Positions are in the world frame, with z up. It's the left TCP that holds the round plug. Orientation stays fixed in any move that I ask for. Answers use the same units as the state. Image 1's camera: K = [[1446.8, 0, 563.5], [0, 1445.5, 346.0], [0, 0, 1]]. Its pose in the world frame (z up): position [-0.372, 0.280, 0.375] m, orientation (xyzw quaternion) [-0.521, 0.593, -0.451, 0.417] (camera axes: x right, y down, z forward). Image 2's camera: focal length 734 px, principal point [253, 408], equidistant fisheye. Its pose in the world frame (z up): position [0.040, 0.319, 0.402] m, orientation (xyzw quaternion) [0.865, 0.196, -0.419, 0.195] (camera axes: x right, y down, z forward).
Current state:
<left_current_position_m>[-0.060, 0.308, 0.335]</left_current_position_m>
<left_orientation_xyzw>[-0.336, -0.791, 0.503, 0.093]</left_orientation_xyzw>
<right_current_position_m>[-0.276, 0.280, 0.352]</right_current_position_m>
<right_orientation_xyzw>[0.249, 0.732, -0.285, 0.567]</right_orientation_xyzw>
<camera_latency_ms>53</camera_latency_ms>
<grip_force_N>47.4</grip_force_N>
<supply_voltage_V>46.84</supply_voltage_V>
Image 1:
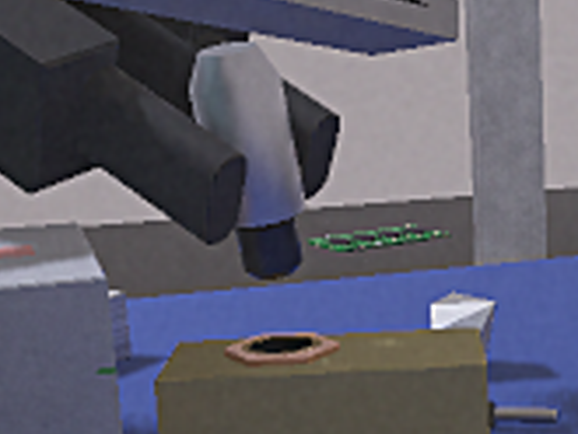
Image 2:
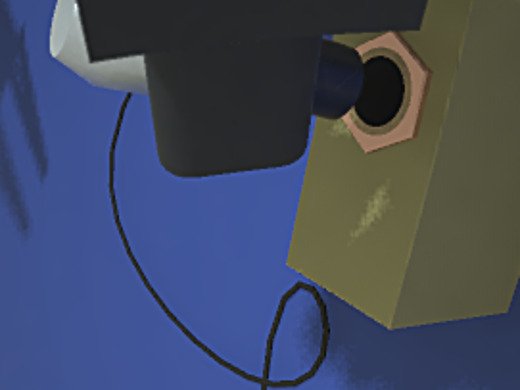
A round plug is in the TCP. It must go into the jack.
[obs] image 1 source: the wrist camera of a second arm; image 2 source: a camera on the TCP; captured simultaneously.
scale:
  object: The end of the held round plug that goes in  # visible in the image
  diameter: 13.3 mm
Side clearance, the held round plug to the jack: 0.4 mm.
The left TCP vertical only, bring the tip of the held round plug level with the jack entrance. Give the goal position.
[-0.060, 0.308, 0.320]
